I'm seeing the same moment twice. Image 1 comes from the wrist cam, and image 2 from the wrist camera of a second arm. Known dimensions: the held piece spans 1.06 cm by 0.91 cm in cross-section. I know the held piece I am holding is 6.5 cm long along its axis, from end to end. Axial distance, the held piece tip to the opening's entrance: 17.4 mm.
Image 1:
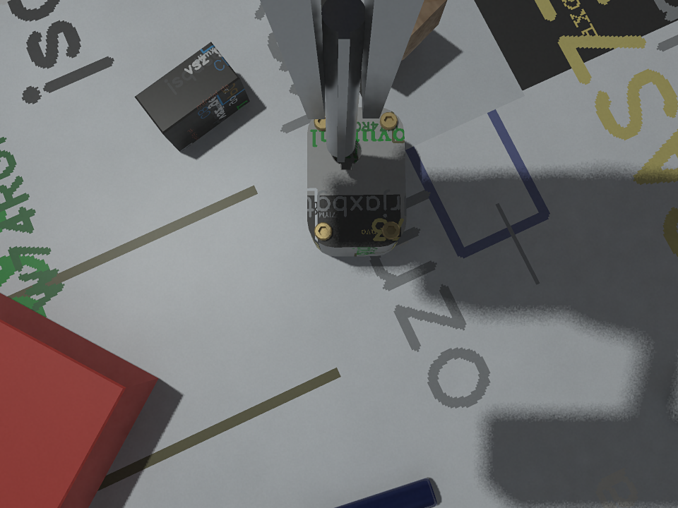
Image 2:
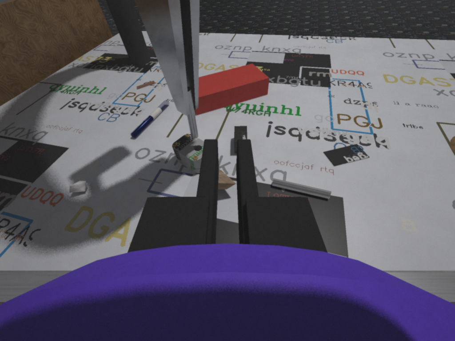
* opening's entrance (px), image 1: (346, 150)
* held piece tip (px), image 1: (340, 144)
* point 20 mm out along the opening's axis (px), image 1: (346, 130)
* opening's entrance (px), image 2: (198, 147)
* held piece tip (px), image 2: (194, 135)
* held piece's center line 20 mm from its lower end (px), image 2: (192, 123)
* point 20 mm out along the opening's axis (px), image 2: (195, 136)
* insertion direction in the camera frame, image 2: [0.06, 0.63, 0.77]
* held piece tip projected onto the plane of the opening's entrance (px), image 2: (197, 146)
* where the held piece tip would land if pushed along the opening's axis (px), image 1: (341, 160)

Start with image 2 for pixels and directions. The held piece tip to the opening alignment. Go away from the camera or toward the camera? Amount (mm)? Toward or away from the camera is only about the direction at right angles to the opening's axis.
3.9 mm toward

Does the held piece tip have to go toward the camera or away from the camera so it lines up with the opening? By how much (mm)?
3.9 mm toward

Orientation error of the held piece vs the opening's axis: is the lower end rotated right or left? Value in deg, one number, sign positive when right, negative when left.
-2.2

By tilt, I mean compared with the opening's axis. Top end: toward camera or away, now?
toward

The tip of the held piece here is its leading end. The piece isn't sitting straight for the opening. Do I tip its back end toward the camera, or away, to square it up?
Away

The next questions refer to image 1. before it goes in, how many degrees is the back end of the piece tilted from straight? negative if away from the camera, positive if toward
-5.4°

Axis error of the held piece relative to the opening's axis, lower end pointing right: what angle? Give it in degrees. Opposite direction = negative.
-1.1
